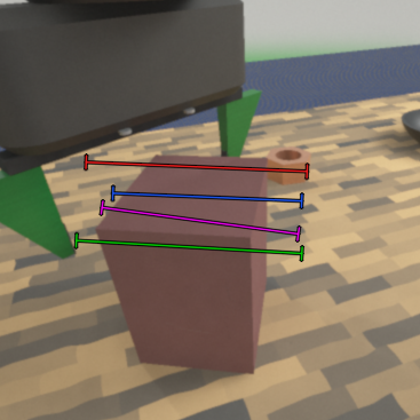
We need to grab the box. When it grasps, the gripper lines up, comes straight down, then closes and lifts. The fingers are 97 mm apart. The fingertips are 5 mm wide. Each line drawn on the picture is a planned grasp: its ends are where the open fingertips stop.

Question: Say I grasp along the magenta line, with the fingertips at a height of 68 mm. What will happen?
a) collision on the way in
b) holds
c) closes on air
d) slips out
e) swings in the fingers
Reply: b
